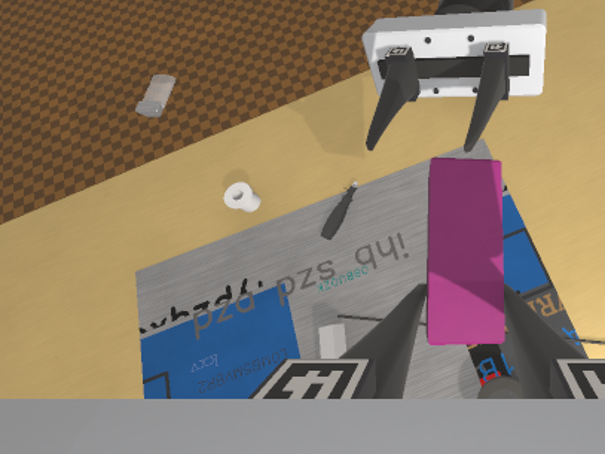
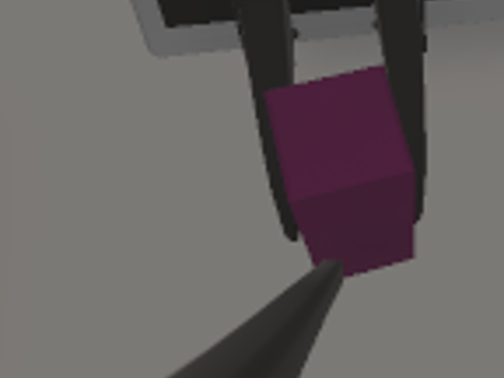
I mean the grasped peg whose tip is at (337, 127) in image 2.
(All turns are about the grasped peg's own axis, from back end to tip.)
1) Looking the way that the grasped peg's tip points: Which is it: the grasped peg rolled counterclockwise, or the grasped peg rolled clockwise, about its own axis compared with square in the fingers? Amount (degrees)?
clockwise, 7.2 degrees

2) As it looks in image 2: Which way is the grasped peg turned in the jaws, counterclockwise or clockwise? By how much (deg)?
counterclockwise, 7.2 degrees
